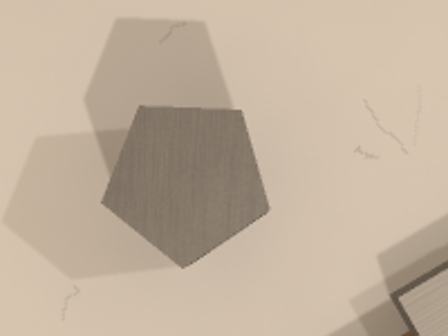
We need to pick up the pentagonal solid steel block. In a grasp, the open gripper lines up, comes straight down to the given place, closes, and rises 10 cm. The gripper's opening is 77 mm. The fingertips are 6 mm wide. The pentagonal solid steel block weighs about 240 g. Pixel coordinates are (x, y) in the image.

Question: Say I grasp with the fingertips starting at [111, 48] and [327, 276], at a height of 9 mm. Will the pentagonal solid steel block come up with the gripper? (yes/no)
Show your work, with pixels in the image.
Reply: Way in: clear.
The fingers overlap it by 27 mm from their tips.
Width at the pads: 33 mm
Once gripped, the pads press on it about 20° from head-on.
Weight: about 240 g
Center of mass: [190, 183], 9 mm horizontally from the middle of where it's gripped
The pads can hold that.
Answer: yes
